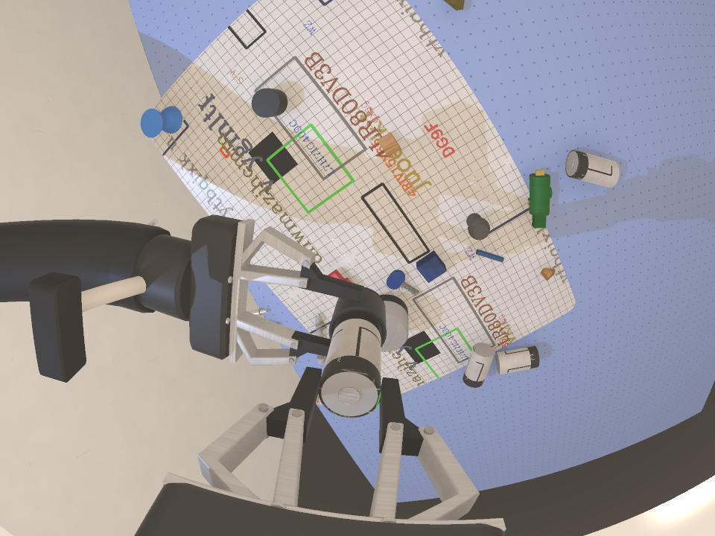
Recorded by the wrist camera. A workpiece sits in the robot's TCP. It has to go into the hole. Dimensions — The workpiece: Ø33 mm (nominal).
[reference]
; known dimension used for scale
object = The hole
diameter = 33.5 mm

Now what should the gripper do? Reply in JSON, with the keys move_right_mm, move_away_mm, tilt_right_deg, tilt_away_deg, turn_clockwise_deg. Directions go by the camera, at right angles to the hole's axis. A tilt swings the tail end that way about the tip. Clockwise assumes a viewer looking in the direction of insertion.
{"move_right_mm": 0.0, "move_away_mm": 0.0, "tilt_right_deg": 0, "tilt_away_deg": 0, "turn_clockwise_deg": 0}
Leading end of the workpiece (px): (356, 340)
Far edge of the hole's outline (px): (354, 353)
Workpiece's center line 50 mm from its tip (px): (350, 383)
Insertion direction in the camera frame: [0.06, -0.29, 0.96]
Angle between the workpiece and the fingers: 0°
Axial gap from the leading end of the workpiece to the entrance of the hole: 9.8 mm
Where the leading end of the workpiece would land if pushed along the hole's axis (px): (357, 333)
